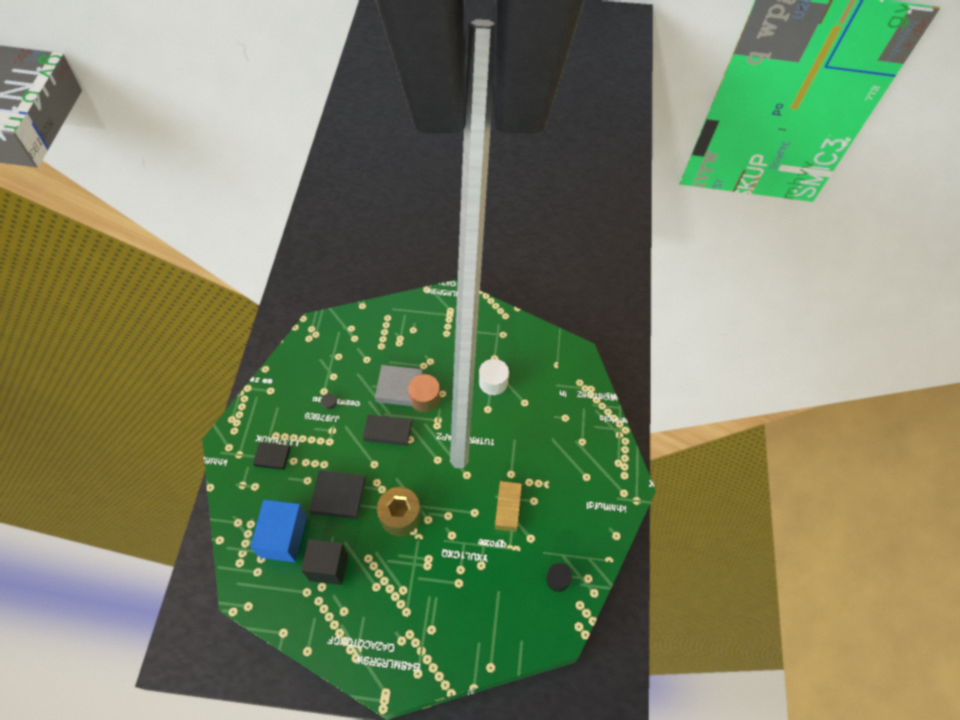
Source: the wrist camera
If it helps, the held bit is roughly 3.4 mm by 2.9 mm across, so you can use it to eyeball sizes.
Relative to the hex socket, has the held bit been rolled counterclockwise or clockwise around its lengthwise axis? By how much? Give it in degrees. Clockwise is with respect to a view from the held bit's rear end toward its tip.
7 deg counterclockwise

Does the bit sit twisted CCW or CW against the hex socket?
It sits twisted 7° CCW.

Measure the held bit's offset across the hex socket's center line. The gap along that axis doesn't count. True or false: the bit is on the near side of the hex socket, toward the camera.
False

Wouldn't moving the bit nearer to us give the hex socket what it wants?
Yes

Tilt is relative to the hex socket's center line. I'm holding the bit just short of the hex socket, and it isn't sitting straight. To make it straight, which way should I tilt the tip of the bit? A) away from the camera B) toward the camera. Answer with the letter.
A

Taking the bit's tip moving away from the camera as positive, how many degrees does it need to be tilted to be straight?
19°

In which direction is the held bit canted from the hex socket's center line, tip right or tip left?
Left

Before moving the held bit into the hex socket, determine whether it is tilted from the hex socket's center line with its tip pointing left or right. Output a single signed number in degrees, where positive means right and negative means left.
-6

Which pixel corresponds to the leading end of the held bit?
(459,462)

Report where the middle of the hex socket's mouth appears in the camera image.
(398,507)

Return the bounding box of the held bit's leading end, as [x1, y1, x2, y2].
[450, 456, 467, 468]

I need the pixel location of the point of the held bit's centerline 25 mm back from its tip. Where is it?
(464,360)

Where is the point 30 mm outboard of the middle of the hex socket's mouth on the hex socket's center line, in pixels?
(380,442)

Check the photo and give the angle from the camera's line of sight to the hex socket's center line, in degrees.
20

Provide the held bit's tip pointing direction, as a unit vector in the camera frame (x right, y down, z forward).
[-0.05, 0.76, 0.65]

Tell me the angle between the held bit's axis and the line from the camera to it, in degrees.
42

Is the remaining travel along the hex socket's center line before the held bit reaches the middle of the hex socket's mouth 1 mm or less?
No

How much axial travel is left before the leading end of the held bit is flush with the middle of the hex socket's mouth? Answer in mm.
5.6 mm

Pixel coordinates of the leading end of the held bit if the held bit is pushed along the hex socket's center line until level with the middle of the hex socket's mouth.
(459,473)

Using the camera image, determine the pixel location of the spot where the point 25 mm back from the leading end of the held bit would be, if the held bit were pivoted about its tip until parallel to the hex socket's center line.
(455,401)

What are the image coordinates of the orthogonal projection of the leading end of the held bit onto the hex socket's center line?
(395,496)

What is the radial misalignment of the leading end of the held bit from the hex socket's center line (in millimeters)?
13.2
